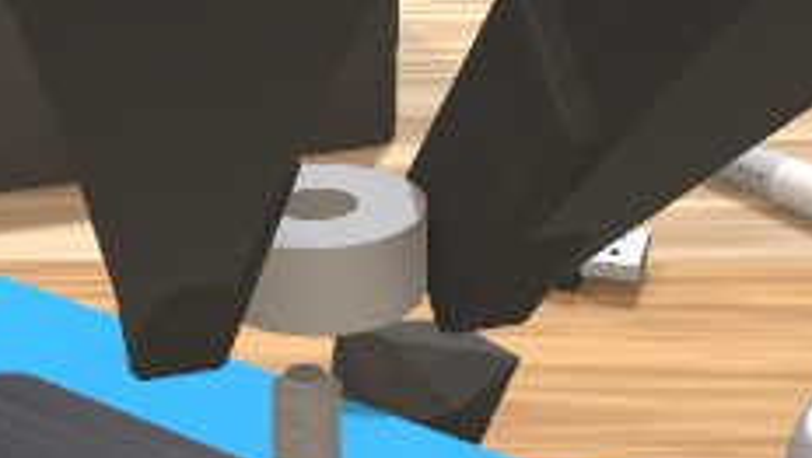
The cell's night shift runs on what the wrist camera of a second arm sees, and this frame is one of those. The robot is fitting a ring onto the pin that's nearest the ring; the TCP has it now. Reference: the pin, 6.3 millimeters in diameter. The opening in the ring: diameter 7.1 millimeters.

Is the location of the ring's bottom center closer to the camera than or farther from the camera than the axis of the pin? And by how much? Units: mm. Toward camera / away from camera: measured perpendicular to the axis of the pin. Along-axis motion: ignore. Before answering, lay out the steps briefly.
Bottom at (319, 289), pin at (306, 373)
Gap along the axis ≈ 8.0 mm
Pushed straight on, it lands at (318, 370)
Its miss has a component of 2.8 px farther from the camera
Scale that way ≈ 5.7 px/mm
Offset = 2.8 / 5.7 = 0.5 mm
=> 0.5 mm farther
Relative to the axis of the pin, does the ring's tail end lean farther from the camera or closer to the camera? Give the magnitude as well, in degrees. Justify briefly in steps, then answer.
If it were straight, the ring would be seen about 63° from end-on
It's seen about 64° from end-on
Its tail end leans 64 - 63 = 1° farther from the camera, so its bottom points closer to the camera
=> 1 degree farther
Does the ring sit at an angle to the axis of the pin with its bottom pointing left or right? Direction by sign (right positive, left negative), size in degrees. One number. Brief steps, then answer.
Bottom at (319, 289)
10 mm back along its center line: (315, 182)
If it were straight, that would be at (319, 184)
The difference has a component of 4.0 px left
At about 11.97 px/mm, that's 4.0 / 11.97 = 0.3 mm
Its tail end leans asin(0.3 / 10) = 2° that way, so its bottom points right
=> 2
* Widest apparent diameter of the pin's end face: 40 px
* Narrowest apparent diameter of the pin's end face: 20 px
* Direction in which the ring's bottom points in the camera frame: [0.07, 0.93, 0.36]
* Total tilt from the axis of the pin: 3 degrees
